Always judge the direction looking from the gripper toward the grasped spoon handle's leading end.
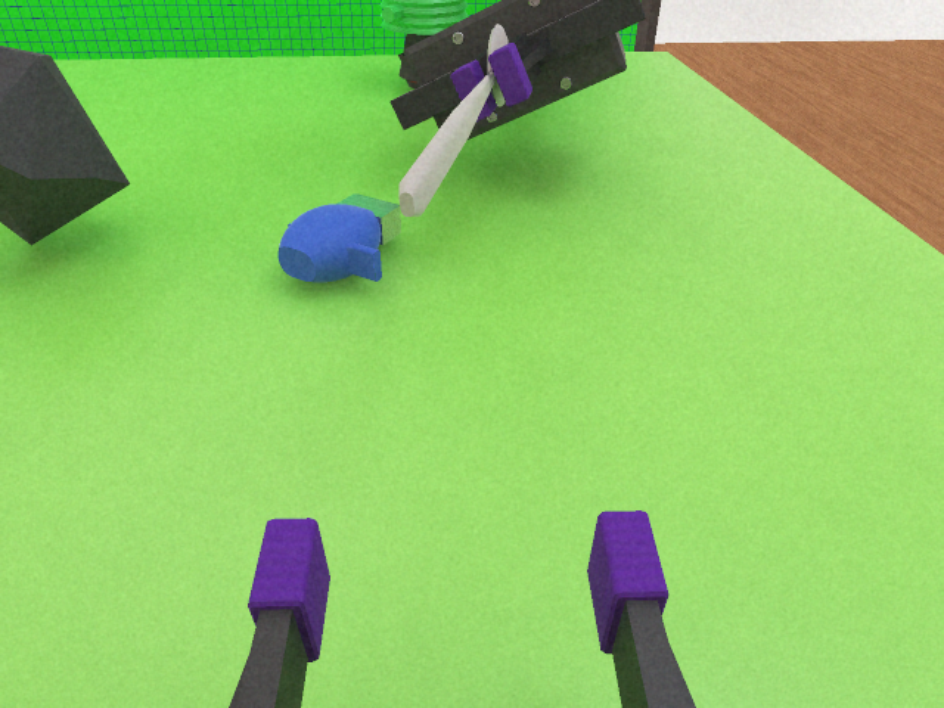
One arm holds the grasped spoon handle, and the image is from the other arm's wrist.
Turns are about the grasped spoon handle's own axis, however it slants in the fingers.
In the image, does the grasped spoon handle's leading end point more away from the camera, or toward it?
Toward
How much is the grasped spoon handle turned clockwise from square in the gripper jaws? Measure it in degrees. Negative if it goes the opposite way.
-19
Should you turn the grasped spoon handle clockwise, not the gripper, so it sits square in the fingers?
Yes
